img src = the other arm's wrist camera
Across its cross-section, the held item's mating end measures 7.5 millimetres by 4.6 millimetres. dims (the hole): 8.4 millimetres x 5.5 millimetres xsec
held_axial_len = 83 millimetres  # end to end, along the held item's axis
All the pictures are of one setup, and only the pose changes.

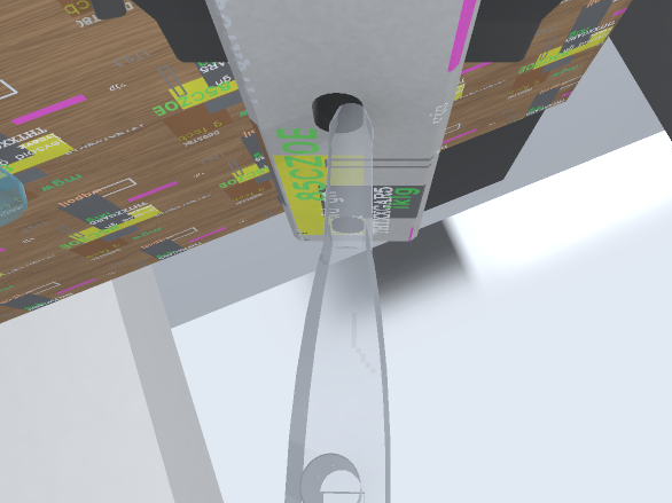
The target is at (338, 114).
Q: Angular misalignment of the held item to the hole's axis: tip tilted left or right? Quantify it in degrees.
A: 1° right

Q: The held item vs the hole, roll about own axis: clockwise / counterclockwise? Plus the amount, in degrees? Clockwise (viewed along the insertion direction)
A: 0°

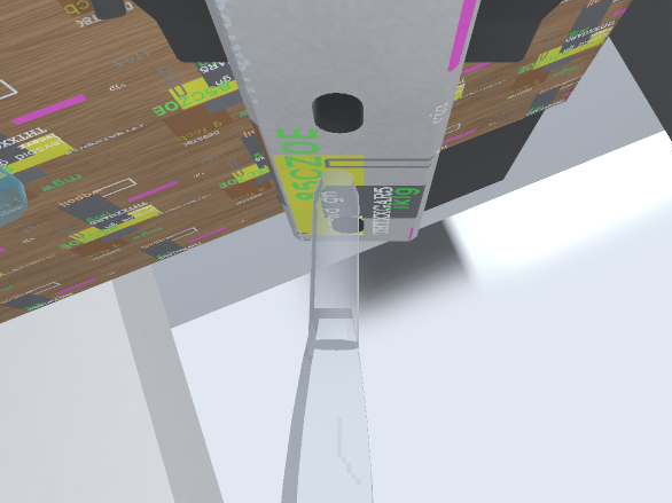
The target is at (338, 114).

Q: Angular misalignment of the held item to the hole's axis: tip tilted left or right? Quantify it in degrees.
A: 0°

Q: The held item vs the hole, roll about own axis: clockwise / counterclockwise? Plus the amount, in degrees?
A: 0°

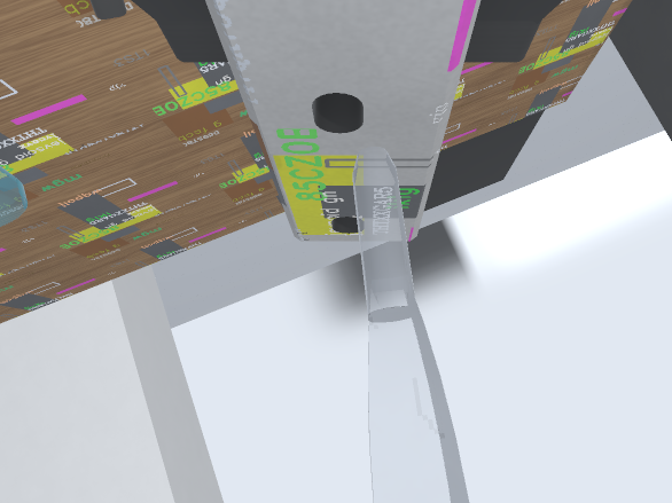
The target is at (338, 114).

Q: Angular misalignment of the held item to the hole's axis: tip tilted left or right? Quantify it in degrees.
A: 6° left

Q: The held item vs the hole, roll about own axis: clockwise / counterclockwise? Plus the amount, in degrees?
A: 0°

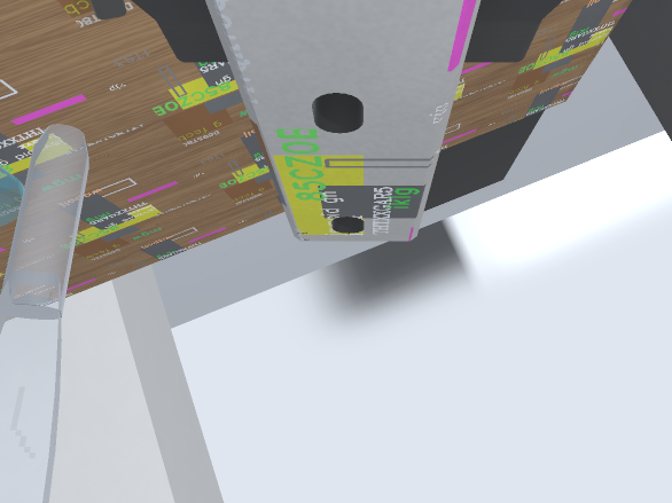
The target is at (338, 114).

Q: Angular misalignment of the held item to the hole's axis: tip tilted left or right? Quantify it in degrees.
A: 0°

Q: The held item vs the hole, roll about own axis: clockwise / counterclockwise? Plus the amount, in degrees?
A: 25° clockwise
